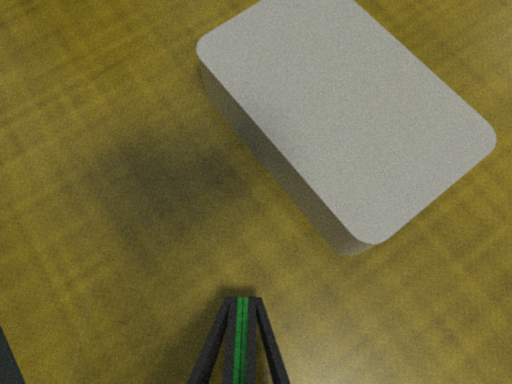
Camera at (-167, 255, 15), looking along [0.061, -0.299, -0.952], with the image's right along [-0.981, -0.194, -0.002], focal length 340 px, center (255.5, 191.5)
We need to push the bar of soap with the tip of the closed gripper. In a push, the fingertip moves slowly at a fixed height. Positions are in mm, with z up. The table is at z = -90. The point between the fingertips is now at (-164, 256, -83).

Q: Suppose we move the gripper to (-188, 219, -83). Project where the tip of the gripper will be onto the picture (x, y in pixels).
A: (346, 194)

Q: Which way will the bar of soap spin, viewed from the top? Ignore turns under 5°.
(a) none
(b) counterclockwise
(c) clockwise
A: b
